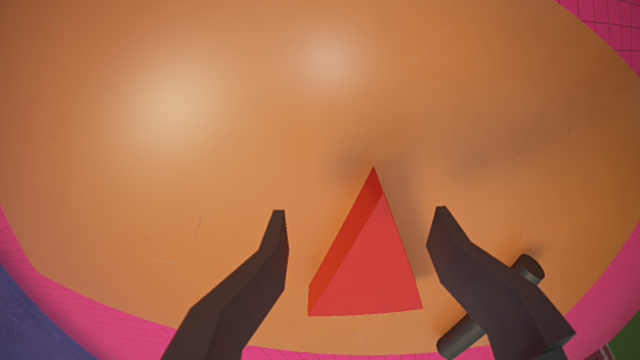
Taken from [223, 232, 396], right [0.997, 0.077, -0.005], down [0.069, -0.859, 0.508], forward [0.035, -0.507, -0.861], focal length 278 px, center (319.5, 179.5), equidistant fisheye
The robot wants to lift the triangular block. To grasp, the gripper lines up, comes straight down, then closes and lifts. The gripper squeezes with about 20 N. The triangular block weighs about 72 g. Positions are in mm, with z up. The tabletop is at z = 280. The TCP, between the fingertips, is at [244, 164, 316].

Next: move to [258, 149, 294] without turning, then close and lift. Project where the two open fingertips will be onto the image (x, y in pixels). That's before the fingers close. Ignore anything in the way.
[320, 227] and [433, 223]

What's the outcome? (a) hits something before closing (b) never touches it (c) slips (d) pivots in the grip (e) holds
e

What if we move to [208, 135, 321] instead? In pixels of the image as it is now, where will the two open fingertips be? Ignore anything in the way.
[208, 277] and [334, 282]

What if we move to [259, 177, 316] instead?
[329, 205] and [473, 200]

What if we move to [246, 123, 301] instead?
[293, 271] and [401, 268]

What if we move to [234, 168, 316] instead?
[261, 220] and [411, 217]
